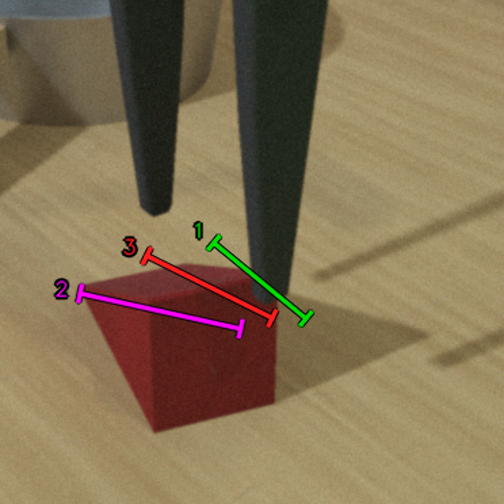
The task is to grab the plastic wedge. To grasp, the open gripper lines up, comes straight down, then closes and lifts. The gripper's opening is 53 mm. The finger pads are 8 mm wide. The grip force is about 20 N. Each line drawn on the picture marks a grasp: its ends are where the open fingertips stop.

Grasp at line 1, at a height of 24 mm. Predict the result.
The fingers miss it, and close on air.
